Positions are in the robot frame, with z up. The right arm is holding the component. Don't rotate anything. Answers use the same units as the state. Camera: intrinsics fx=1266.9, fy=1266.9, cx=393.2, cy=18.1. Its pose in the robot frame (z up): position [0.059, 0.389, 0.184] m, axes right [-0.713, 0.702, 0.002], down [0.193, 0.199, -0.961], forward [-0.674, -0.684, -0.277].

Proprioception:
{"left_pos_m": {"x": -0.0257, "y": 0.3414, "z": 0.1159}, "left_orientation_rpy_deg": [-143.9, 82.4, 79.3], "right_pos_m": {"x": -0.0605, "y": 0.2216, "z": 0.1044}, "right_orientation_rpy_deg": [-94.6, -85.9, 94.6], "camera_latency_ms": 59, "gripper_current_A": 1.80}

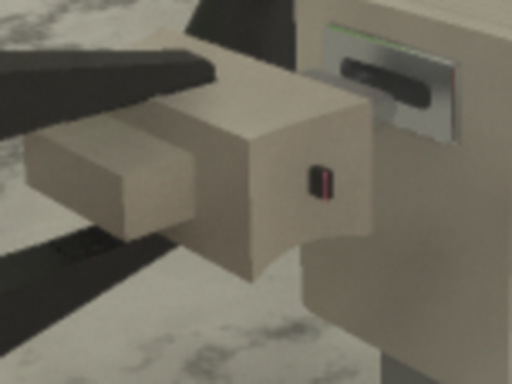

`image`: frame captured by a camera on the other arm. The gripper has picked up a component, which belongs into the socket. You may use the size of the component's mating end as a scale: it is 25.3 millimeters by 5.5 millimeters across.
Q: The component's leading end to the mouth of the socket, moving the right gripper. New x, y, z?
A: {"x": -0.0689, "y": 0.2216, "z": 0.1045}
